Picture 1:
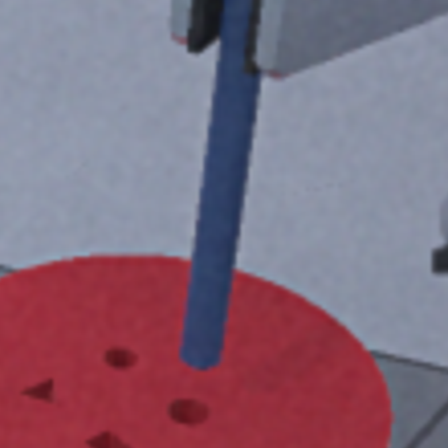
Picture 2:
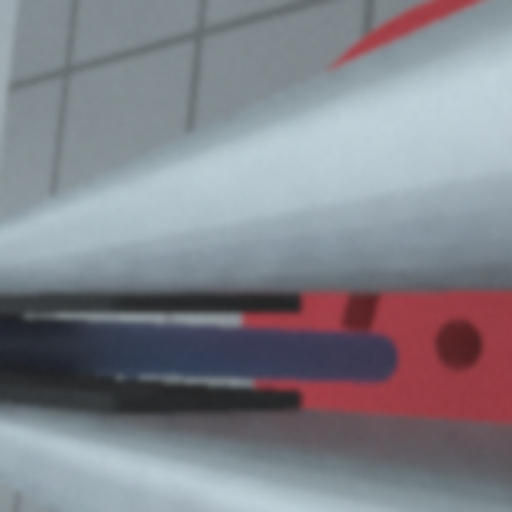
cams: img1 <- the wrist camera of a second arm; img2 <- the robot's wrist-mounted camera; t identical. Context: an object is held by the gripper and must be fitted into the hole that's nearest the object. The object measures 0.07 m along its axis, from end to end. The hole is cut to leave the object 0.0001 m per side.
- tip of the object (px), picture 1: [199, 360]
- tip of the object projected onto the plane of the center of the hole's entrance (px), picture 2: [446, 358]
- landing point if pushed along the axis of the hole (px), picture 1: [192, 421]
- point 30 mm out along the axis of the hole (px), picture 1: [213, 208]
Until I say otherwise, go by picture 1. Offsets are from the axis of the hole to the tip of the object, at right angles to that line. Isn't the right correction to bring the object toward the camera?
No
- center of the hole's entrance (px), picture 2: [458, 344]
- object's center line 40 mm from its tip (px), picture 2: [79, 346]
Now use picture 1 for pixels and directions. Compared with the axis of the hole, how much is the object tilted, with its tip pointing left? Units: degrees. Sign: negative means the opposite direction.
0.4
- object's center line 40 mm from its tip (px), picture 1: [241, 52]
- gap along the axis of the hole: 9.4 mm
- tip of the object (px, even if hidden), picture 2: [378, 358]
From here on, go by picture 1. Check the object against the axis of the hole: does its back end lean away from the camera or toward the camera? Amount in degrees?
away, 5.0°
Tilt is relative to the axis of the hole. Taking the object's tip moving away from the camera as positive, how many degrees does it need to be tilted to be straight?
5.0°
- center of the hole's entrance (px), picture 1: [188, 411]
